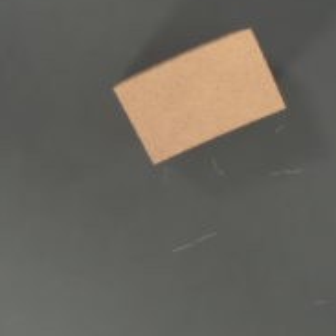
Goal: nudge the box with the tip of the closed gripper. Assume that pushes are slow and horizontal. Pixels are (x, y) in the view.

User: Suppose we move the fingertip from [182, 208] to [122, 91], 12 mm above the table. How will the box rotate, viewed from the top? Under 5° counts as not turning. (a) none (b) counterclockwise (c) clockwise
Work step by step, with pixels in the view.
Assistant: In the view, it goes mostly up.
The center of mass is at [195, 92].
The push's line passes left of the center of mass.
Pushing up, left of the center of mass, turns it clockwise.
Answer: c
